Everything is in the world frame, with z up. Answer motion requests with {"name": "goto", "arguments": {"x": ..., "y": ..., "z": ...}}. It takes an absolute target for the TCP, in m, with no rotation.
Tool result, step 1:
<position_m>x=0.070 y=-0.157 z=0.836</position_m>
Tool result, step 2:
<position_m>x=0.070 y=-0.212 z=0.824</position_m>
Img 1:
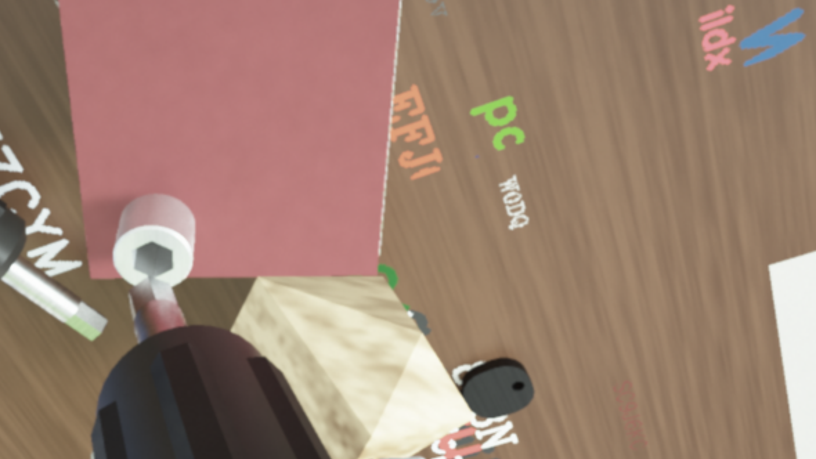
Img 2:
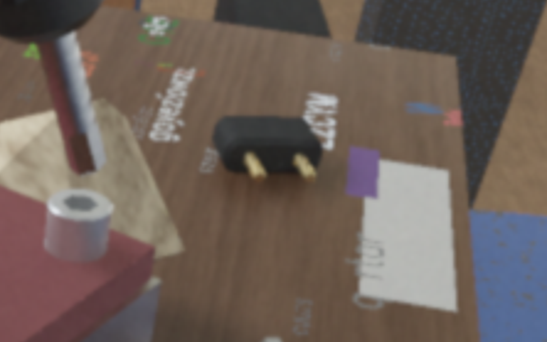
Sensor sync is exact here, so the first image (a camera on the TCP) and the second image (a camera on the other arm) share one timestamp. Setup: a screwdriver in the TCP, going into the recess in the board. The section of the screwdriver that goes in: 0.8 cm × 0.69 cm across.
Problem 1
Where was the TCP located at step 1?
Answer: x=0.070 y=-0.157 z=0.836
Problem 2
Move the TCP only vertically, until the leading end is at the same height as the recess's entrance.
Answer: {"name": "goto", "arguments": {"x": 0.070, "y": -0.212, "z": 0.816}}
